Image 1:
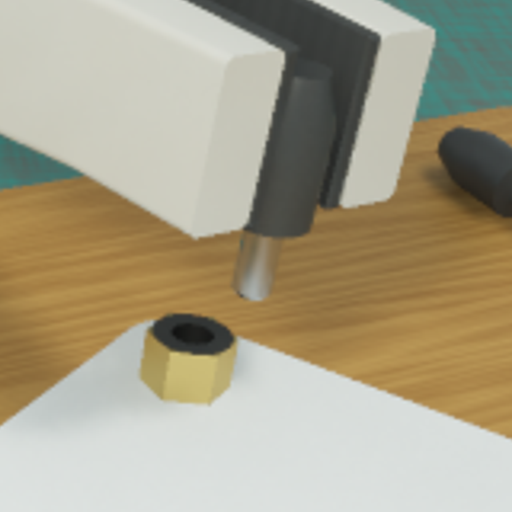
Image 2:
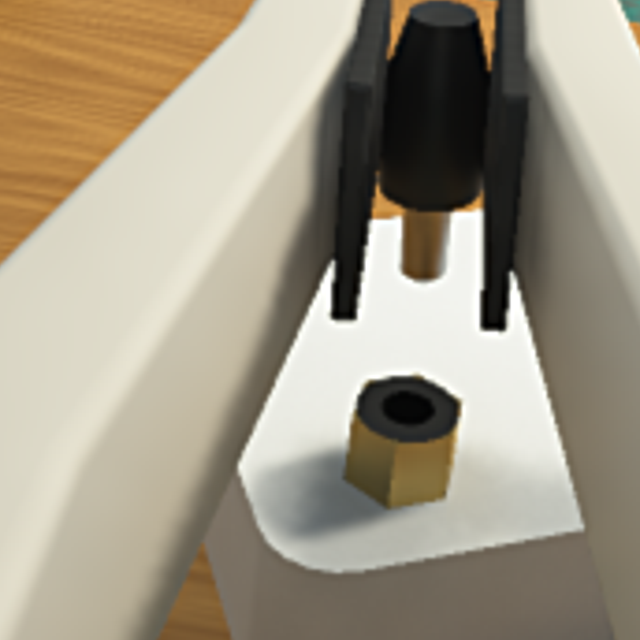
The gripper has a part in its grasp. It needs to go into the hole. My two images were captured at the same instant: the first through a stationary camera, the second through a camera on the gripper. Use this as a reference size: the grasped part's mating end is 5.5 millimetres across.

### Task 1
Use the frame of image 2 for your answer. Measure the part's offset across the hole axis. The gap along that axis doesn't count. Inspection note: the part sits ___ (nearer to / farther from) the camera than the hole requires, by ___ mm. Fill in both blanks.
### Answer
Farther from, 9 mm
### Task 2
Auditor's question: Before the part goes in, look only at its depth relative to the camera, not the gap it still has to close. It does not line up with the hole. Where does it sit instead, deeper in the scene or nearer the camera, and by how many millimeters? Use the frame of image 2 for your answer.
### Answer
Deeper in the scene, 9 mm
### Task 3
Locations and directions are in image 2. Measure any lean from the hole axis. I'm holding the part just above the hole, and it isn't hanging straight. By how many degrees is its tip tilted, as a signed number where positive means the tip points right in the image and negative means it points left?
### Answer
2.8°
